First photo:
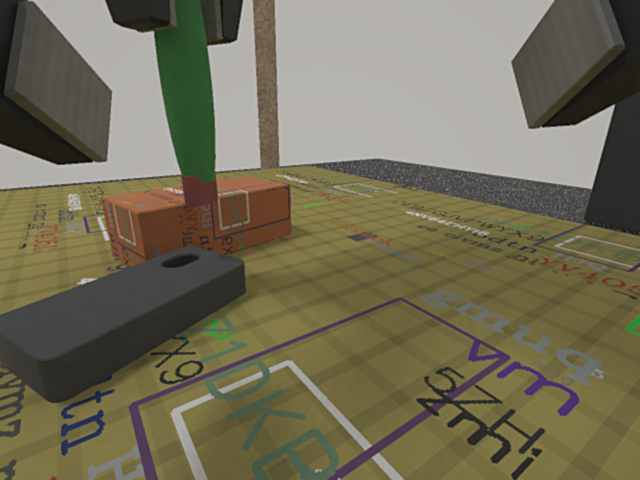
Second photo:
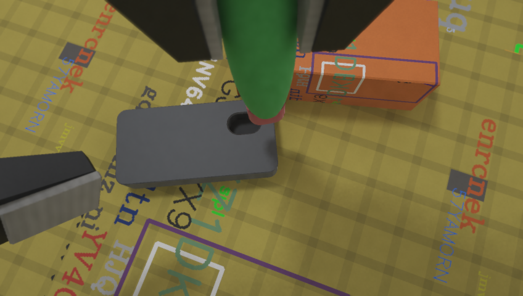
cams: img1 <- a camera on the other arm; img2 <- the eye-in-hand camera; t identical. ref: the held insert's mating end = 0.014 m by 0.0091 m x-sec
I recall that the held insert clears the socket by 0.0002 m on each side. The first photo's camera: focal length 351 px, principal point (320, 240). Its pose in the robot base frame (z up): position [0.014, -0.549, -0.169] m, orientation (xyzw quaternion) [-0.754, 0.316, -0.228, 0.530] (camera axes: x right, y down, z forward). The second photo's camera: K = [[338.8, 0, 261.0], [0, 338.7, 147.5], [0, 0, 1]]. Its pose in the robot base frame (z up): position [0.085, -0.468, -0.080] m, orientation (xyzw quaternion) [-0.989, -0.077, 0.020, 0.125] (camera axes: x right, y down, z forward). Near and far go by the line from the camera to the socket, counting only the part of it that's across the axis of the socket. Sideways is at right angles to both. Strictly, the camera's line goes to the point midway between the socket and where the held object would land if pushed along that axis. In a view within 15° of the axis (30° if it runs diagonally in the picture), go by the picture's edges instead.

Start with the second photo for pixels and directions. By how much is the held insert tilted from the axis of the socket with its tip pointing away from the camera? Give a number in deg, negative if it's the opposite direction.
0

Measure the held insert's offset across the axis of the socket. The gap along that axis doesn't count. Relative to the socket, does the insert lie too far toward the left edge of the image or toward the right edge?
It lies too far toward the right edge.

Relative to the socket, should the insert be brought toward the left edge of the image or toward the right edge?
It should be brought toward the left edge.

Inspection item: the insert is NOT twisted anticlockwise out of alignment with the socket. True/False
False

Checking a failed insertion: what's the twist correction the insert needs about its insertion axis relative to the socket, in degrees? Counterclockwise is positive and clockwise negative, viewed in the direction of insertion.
-5°

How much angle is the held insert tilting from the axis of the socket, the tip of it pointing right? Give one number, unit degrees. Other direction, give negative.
+1

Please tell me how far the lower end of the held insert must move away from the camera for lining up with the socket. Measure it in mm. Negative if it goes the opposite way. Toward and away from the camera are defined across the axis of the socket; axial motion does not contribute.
+4.6

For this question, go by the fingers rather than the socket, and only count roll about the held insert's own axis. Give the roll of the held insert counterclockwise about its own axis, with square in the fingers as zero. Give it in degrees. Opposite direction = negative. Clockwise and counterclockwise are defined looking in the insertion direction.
+5

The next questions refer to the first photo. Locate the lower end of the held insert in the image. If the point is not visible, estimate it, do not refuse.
(202, 202)

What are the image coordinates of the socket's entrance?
(181, 260)

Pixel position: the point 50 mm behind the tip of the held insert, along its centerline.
(183, 58)

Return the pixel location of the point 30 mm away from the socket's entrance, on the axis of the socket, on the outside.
(170, 184)

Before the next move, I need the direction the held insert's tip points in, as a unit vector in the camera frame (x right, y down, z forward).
[0.01, 0.94, 0.35]

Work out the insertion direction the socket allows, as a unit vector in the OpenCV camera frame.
[-0.01, 0.94, 0.34]

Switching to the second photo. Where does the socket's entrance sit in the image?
(244, 123)

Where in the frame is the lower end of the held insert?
(266, 113)

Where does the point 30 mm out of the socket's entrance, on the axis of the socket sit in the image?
(238, 96)

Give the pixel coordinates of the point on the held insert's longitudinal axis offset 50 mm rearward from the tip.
(260, 38)

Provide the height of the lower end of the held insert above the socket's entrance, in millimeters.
21.8 mm

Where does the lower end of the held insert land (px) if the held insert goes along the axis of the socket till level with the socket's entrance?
(266, 130)

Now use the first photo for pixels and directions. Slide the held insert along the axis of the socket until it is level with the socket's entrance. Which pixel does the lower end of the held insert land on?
(207, 254)

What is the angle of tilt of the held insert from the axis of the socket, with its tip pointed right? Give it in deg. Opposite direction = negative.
+1
